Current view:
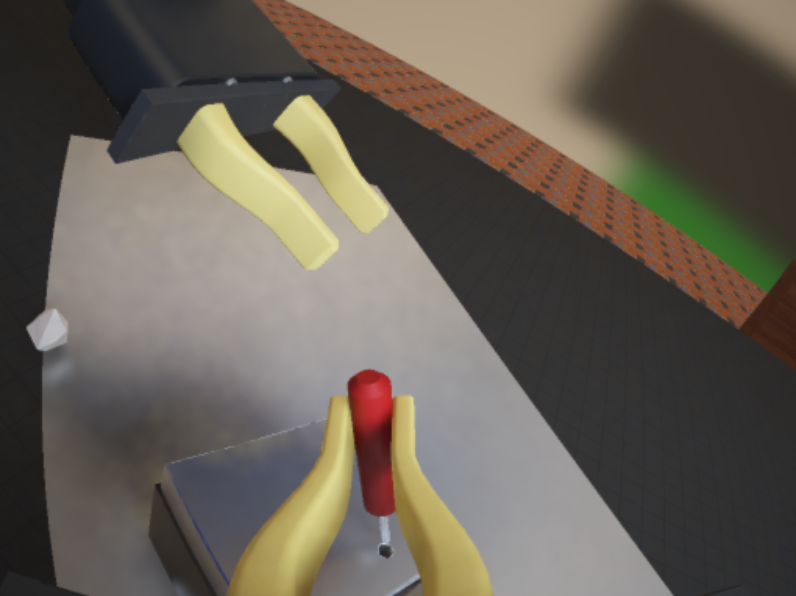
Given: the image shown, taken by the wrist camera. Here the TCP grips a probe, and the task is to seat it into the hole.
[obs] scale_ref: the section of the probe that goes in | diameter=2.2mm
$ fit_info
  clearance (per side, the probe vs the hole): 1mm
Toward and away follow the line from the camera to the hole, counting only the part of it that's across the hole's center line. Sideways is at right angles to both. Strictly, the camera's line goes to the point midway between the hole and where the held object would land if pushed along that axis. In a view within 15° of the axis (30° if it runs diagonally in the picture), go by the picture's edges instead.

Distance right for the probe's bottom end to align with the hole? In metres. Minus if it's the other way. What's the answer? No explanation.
+0.0009
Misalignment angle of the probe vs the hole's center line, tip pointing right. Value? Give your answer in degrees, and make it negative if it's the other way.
+24
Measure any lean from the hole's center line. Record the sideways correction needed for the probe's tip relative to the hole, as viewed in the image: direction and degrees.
Left, 24°
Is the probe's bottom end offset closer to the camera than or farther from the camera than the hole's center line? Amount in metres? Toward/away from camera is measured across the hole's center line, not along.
Farther, 0.0006 m
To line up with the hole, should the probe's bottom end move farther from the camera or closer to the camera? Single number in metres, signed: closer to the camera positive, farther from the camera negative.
+0.0006
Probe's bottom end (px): (386, 544)
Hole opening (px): (385, 550)
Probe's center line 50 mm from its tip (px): (372, 417)
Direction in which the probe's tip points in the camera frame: [0.01, 0.91, 0.40]
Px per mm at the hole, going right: 3.6
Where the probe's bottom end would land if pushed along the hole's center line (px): (384, 546)
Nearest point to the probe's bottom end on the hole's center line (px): (387, 548)
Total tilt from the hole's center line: 27 degrees
